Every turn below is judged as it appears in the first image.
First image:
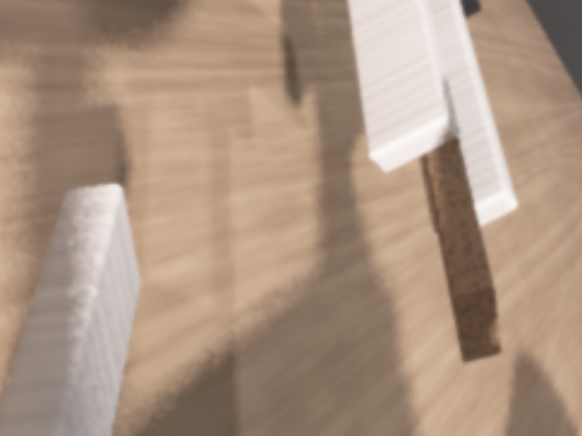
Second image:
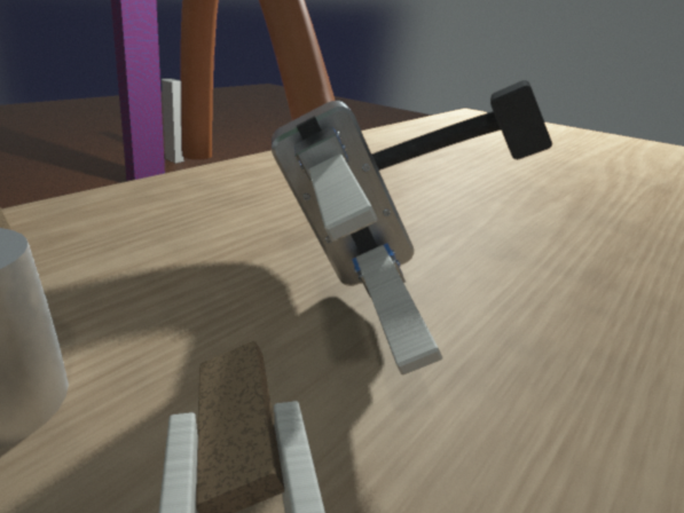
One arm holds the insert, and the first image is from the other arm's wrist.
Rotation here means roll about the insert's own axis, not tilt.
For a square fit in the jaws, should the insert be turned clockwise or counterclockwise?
counterclockwise

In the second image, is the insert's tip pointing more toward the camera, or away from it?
away
